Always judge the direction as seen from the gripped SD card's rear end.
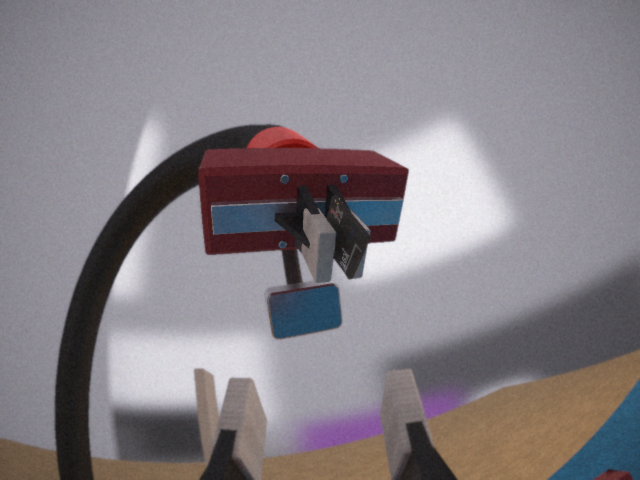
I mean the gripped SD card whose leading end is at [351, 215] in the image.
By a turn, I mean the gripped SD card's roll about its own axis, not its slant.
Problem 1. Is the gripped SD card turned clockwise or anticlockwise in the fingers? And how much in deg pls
Clockwise, 20 degrees

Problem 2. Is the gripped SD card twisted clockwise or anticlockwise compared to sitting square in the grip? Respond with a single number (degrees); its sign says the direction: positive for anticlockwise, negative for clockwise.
-20

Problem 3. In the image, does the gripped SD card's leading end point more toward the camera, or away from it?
Toward
